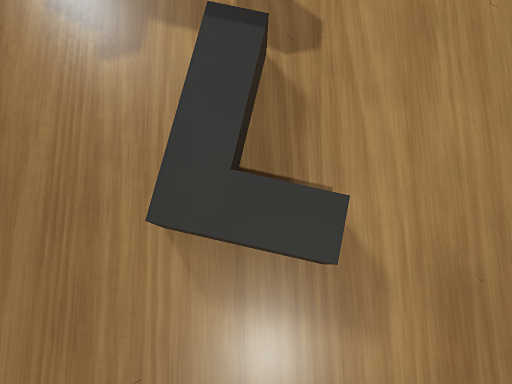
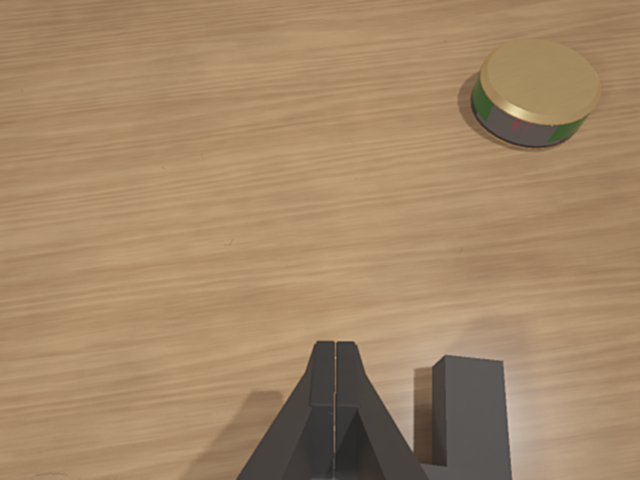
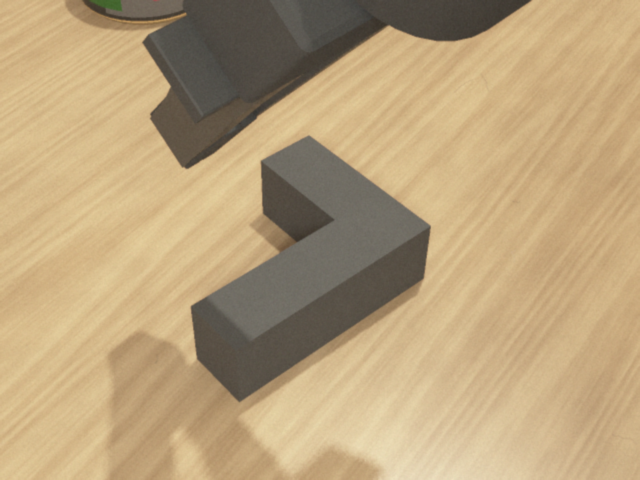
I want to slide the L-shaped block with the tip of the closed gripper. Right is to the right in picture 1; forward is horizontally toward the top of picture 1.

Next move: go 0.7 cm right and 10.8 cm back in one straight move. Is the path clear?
Yes
